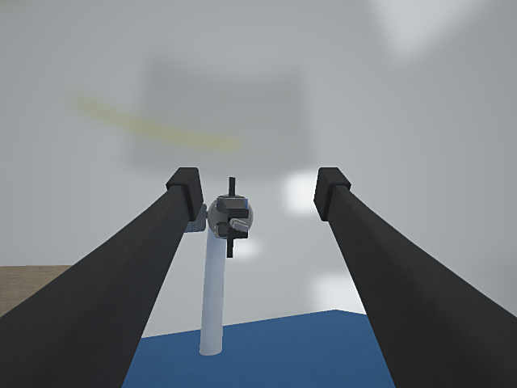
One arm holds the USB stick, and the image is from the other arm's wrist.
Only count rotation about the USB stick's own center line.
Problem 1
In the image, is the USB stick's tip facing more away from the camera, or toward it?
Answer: Toward

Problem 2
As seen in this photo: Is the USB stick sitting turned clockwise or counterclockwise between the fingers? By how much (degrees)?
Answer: Clockwise, 19°

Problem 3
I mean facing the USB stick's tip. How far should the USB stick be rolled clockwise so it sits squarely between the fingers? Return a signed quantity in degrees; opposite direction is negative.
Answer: -19

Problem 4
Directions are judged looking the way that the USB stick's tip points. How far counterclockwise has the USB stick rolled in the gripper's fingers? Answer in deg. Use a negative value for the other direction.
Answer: 19
